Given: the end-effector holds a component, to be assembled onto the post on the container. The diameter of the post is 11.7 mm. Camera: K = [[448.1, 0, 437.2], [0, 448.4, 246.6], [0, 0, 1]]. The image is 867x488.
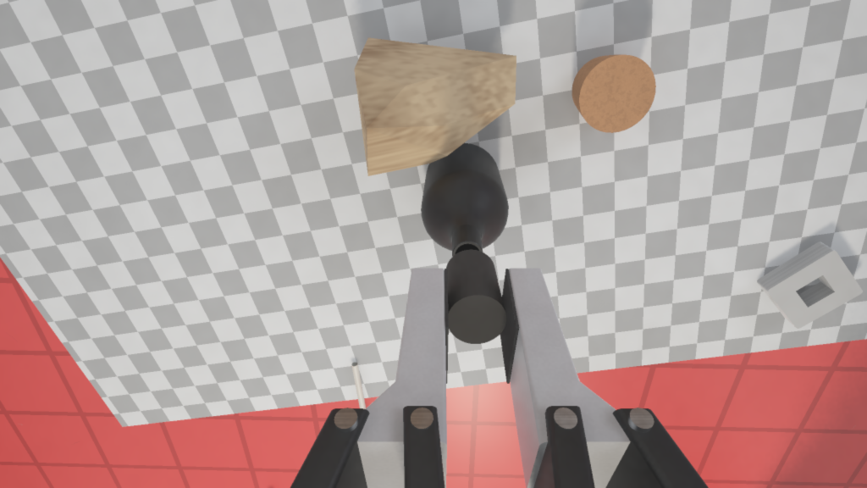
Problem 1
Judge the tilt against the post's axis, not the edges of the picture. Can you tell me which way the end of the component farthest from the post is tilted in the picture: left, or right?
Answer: Right

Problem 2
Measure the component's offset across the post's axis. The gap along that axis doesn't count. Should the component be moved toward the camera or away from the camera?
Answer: away from the camera

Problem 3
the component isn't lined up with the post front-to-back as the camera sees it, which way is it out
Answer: forward, toward the camera

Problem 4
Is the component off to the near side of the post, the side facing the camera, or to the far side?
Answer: near
